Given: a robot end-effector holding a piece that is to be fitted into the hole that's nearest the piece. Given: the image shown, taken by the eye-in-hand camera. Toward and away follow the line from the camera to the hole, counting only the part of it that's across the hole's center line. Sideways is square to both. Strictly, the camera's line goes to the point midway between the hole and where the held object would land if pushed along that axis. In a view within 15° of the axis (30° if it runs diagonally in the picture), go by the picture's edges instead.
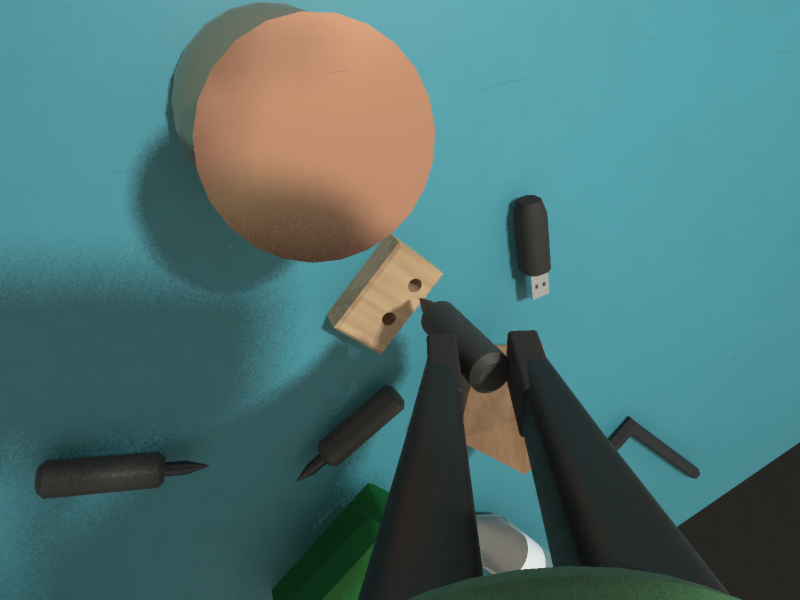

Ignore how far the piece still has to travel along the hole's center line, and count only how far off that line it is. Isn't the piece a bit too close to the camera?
No

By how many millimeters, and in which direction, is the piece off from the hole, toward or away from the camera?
1 mm away from the camera

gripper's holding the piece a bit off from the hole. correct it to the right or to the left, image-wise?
to the right

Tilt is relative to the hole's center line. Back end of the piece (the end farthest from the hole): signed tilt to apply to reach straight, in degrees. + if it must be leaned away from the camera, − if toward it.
2.8°

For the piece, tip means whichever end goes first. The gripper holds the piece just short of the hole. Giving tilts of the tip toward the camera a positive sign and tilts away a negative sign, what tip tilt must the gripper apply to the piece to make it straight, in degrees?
+2.8°

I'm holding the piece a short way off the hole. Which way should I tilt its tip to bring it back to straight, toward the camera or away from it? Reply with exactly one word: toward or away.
toward
